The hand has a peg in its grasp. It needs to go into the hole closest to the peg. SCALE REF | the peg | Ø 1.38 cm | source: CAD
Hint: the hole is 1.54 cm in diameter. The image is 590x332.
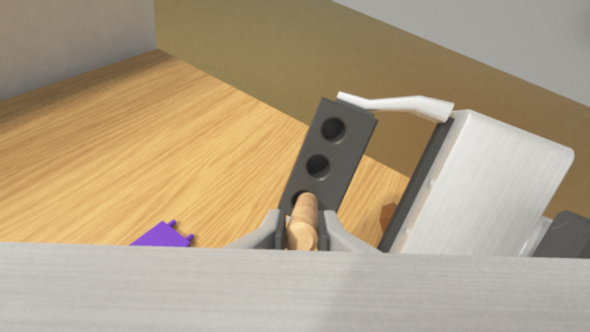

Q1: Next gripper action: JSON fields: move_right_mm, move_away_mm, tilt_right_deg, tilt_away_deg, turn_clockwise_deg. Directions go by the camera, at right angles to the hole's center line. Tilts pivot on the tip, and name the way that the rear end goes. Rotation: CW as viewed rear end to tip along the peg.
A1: {"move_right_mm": -2.6, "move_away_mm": 0.5, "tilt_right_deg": 2, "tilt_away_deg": 8, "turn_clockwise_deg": 0}
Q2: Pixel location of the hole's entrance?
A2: (303, 202)
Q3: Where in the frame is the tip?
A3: (307, 202)
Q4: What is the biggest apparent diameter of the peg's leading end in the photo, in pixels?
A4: 15 px
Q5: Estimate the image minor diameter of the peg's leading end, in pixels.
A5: 14 px
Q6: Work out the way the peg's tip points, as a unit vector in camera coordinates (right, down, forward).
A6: [0.07, -0.06, 1.00]
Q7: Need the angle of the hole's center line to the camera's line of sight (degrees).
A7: 18 degrees
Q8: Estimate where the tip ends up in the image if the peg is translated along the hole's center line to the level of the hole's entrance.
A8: (307, 201)
